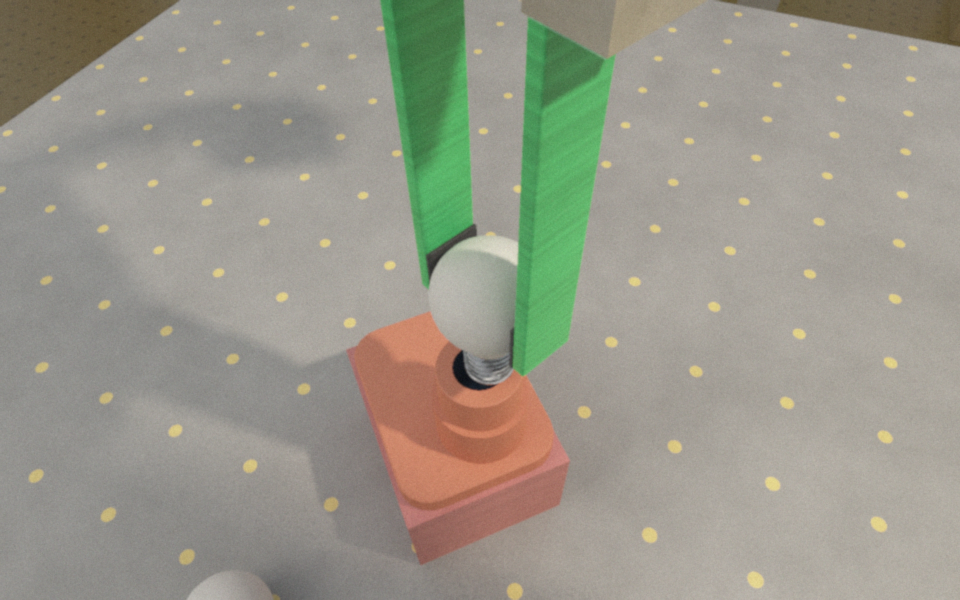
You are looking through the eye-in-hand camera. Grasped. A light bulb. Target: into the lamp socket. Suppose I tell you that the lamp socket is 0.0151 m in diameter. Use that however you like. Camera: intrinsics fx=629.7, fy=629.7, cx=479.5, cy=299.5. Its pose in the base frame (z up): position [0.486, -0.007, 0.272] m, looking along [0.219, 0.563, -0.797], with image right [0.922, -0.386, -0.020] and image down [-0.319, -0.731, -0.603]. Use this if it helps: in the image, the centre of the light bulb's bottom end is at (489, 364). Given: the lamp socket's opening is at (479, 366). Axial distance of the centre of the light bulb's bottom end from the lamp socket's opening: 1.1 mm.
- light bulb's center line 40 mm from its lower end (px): (488, 271)
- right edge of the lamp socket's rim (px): (506, 366)
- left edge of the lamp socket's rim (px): (452, 367)
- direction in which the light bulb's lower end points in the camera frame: [0.02, 0.60, 0.80]
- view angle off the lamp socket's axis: 31 deg
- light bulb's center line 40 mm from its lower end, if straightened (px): (488, 271)
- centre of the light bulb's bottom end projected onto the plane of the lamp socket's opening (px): (489, 366)

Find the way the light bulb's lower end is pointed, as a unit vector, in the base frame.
[0.00, 0.00, -1.00]

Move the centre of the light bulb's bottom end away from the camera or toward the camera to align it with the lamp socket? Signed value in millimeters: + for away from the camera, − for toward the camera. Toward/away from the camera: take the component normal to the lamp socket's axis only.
-0.1

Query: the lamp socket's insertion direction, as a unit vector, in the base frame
[0.00, 0.00, -1.00]

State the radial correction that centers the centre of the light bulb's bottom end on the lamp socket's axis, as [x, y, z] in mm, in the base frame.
[-2.7, 1.0, 0.0]

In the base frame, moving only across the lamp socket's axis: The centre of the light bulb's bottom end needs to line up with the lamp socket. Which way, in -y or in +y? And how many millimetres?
+y, 1.0 mm

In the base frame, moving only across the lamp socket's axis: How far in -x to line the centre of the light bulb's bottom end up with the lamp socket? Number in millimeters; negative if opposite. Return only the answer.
2.7
